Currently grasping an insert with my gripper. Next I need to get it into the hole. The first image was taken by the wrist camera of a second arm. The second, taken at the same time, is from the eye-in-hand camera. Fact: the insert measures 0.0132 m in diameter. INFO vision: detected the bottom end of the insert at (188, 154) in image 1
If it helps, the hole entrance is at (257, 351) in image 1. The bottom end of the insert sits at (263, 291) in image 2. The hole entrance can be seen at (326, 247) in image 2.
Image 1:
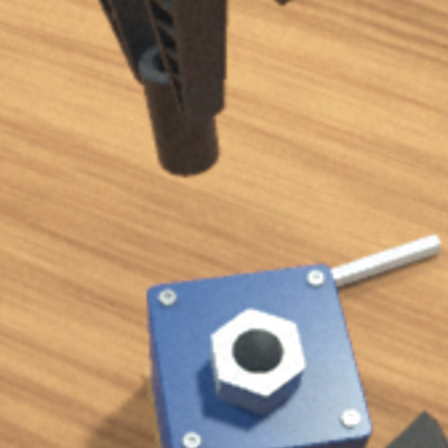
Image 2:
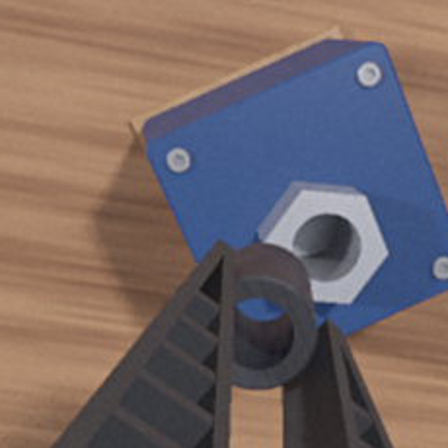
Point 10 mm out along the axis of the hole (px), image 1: (260, 331)
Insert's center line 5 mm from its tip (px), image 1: (185, 137)
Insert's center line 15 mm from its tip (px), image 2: (260, 313)
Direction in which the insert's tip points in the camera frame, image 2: [0.03, -0.23, 0.97]
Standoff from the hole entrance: 64 mm
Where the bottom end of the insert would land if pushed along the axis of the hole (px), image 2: (222, 211)
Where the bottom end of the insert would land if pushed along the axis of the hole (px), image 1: (187, 308)

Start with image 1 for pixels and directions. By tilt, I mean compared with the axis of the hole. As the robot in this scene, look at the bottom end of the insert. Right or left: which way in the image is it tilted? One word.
right

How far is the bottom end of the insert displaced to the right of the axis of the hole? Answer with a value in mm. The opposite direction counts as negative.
-19

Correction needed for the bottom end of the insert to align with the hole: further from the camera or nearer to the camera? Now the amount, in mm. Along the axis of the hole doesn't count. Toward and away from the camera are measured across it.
11 mm nearer

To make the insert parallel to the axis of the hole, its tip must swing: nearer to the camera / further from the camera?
Further

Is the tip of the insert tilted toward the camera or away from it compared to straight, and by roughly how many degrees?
Toward the camera, 4.9°

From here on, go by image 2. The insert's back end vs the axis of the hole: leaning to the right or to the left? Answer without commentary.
Left

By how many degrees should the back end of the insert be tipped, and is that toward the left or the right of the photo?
8.3°, toward the right.

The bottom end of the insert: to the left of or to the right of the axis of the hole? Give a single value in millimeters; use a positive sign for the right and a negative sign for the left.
-20

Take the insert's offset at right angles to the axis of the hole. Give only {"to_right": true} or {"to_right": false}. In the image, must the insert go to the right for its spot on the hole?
{"to_right": true}
